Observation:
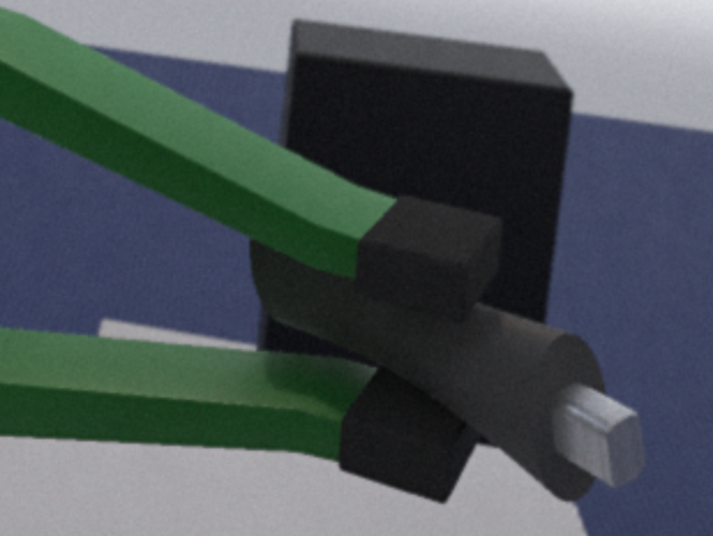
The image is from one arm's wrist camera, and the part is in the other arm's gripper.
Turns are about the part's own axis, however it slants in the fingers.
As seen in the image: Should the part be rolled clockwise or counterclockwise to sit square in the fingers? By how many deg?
Clockwise, 17 degrees
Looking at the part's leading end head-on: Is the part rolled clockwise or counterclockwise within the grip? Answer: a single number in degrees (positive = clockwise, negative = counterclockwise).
-17
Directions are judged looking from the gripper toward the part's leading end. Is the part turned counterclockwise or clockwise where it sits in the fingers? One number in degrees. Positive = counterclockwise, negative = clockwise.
-17
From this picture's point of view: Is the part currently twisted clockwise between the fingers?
No
